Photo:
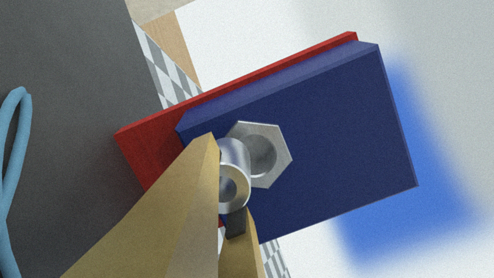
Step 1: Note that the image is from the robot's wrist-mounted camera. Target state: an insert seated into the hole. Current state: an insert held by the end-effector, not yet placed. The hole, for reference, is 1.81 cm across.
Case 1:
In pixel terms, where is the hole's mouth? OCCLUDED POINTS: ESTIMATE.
(253, 156)
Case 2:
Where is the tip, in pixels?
(227, 159)
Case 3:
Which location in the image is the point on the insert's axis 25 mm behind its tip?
(223, 184)
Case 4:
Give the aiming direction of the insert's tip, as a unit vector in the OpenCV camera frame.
[0.00, -0.27, 0.96]
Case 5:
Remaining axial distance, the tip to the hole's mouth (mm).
9.2 mm
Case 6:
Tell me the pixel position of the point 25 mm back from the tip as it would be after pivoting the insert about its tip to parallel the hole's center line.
(224, 188)
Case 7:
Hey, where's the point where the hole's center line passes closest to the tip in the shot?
(254, 164)
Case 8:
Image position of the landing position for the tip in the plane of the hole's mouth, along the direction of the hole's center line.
(228, 150)
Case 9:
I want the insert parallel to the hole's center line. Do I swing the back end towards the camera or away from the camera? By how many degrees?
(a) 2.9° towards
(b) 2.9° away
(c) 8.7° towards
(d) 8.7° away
b
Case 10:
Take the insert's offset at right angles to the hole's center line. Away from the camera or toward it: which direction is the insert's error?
Toward the camera.
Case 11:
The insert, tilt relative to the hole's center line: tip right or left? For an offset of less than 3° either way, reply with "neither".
neither
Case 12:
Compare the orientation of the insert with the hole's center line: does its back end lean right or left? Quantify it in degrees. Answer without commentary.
Left, 0.9°
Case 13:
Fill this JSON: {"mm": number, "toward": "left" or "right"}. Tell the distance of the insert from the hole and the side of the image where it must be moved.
{"mm": 10.5, "toward": "right"}
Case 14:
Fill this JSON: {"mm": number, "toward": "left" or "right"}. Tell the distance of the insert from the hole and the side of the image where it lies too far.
{"mm": 10.5, "toward": "left"}
